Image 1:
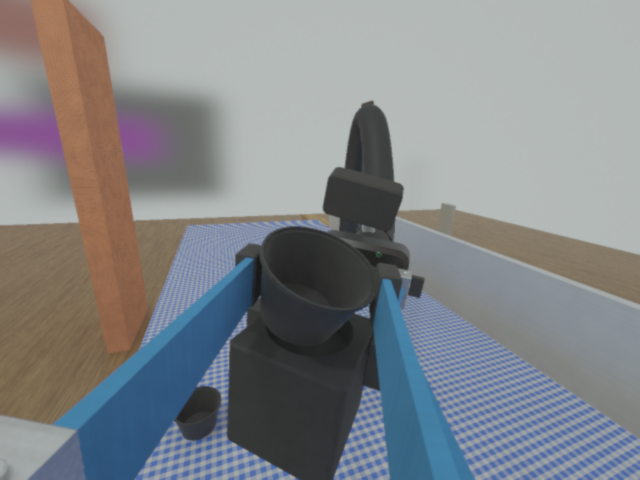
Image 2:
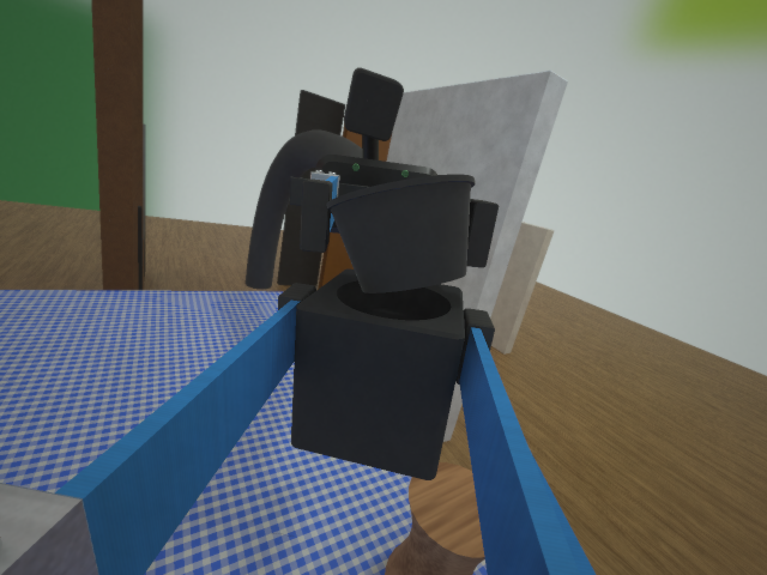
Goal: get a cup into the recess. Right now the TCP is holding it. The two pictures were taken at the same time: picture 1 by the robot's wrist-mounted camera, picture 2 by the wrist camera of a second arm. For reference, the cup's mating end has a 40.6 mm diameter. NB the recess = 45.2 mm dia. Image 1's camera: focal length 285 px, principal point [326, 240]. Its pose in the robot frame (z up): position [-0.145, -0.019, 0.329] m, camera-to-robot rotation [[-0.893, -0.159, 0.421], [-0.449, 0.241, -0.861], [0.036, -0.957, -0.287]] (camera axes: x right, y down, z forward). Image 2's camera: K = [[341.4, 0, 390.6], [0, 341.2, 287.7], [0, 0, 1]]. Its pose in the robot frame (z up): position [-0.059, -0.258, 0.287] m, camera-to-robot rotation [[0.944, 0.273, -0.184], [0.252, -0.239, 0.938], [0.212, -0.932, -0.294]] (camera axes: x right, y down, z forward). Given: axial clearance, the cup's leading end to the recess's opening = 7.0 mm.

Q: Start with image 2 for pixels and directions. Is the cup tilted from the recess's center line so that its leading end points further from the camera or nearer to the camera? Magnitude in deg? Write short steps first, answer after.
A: If it were straight, the cup would be seen about 74° from end-on
It's seen about 84° from end-on
Its rear end leans 84 - 74 = 10° further from the camera, so its leading end points nearer to the camera
=> 10° nearer
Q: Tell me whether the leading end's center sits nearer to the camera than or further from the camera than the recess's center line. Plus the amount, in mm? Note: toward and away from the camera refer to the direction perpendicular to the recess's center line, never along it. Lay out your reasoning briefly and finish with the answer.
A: Image 2: leading end at [413, 282], recess at [394, 297]
Image 1: leading end at [299, 311], recess at [310, 326]
Let g be the gap along the axis, d the offset away from image 2's camera, and s the offset to the right in image 2
s ≈ 6.8 mm
In image 2 it looks 6.8 mm out along the axis: 0.95 g + 0.32 d - 0.01 s = 6.8
In image 1 it looks 6.4 mm out along the axis: 0.82 g - 0.55 d + 0.15 s = 6.4
Solving: g = 7.0 mm, d = 0.7 mm
=> 0.7 mm further
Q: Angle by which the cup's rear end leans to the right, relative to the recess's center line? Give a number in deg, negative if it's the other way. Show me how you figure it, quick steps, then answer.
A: Leading end at [413, 282]
30 mm back along its center line: [400, 204]
If it were straight, that would be at [425, 203]
The difference has a component of 24.2 px to the left
At about 2.69 px/mm, that's 24.2 / 2.69 = 9.0 mm
Its rear end leans asin(9.0 / 30) = 17° that way, so its leading end points to the right
=> -17
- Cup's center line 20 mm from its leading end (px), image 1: [312, 283]
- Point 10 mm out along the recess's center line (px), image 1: [312, 309]
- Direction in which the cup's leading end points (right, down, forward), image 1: [-0.36, 0.79, 0.50]
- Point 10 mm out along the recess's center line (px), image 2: [397, 272]
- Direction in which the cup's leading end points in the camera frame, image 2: [0.17, 0.98, 0.12]
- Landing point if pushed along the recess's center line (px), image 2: [411, 298]
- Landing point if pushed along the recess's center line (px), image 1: [297, 323]
